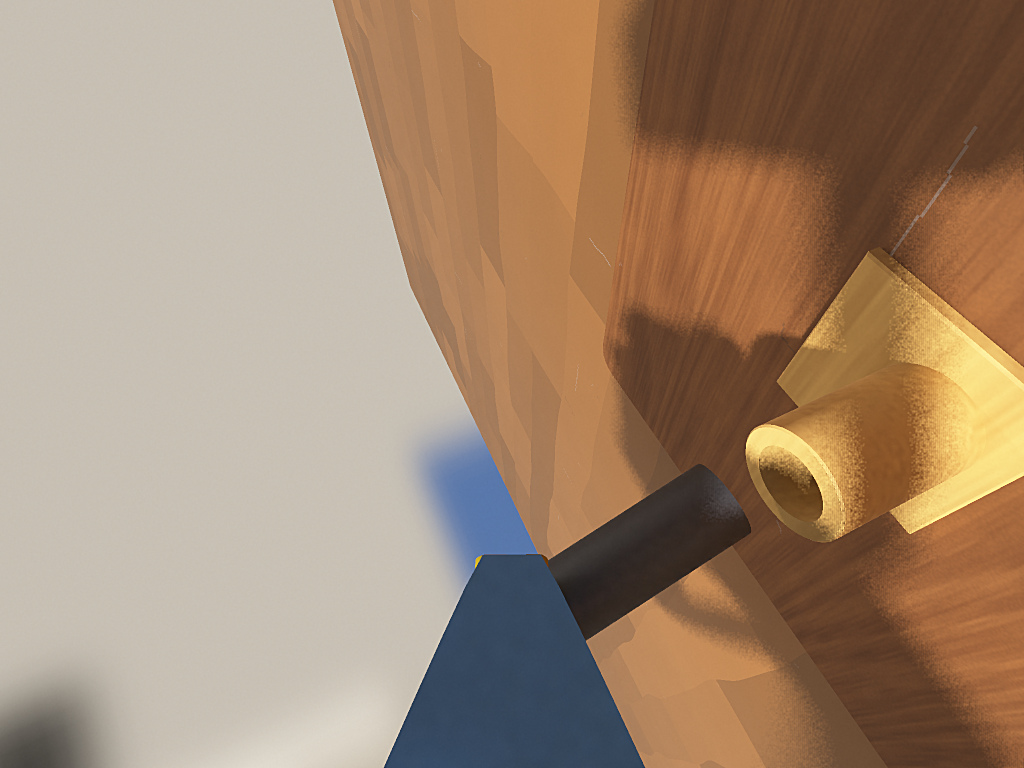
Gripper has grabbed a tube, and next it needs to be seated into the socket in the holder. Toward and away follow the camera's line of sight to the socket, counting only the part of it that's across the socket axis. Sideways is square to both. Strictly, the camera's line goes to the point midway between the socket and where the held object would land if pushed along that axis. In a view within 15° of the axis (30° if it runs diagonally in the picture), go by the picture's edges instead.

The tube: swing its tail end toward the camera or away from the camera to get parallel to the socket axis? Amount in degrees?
13° toward

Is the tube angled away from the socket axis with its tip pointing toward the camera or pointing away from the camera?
Toward

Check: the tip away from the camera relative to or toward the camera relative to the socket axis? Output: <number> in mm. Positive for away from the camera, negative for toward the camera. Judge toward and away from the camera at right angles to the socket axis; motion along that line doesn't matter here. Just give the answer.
0.9

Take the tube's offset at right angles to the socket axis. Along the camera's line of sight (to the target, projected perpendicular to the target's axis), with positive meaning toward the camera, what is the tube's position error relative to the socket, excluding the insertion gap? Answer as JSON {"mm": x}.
{"mm": -0.9}

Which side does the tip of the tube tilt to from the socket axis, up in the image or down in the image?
Up

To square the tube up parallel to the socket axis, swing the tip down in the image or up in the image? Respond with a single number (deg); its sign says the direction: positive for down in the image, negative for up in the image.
6

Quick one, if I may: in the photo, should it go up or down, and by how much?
Down, 2.8 mm

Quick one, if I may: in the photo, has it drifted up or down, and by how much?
Up, 2.8 mm

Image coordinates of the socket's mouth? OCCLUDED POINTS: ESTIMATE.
[788, 483]

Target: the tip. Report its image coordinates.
[722, 498]

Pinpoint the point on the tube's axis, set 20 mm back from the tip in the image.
[630, 557]

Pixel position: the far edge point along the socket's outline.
[769, 492]

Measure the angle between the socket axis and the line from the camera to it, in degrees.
58

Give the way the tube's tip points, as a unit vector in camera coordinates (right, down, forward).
[0.85, -0.53, 0.03]

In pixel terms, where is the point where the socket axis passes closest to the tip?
[733, 511]

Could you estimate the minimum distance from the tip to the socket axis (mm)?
2.9
